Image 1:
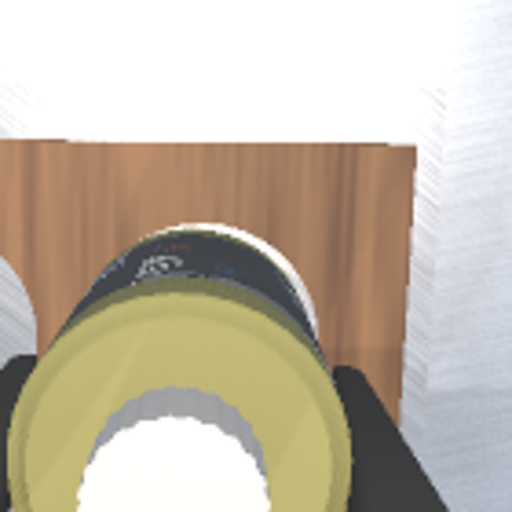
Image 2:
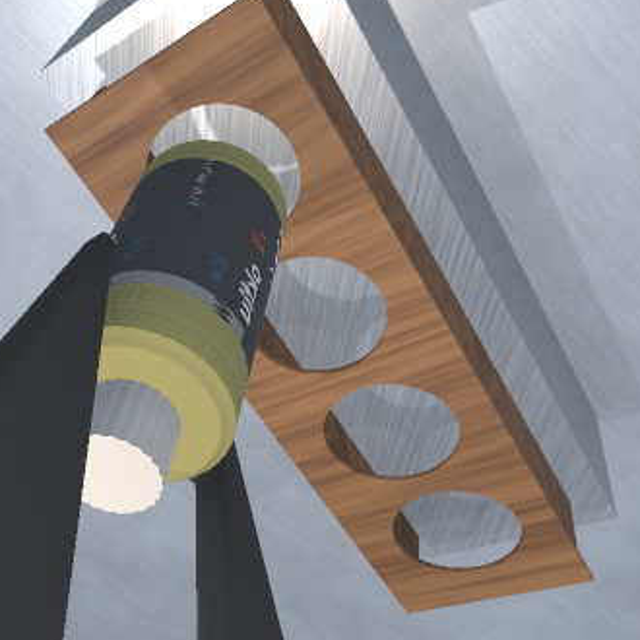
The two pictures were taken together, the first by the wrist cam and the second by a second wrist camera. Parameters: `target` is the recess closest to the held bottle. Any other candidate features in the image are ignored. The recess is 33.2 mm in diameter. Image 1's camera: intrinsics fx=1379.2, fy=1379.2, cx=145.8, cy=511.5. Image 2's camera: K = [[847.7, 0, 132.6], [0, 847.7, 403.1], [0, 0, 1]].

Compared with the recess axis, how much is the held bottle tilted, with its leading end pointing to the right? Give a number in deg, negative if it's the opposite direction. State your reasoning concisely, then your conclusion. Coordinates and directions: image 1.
Leading end at (192, 346)
50 mm back along its center line: (182, 432)
If it were straight, that would be at (179, 431)
The difference has a component of 2.3 px to the right
At about 9.99 px/mm, that's 2.3 / 9.99 = 0.2 mm
Its tail end leans asin(0.2 / 50) = 0° that way
Answer: 0
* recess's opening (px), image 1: (200, 342)
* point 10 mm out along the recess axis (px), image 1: (199, 355)
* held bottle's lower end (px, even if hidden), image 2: (210, 208)
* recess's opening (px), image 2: (221, 180)
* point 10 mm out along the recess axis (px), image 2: (212, 203)
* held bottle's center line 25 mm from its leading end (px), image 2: (185, 274)
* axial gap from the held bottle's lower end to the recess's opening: 9.7 mm
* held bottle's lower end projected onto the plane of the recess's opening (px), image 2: (219, 186)
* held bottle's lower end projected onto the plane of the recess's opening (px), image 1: (194, 334)
